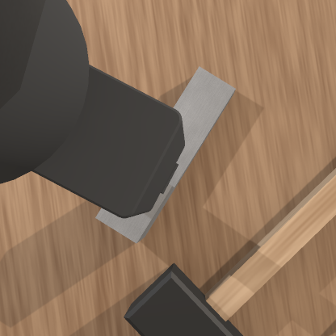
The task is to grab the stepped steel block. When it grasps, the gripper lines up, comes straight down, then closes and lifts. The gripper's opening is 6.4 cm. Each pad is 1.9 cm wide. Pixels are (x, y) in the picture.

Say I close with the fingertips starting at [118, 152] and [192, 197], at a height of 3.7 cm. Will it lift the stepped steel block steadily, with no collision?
Yes.
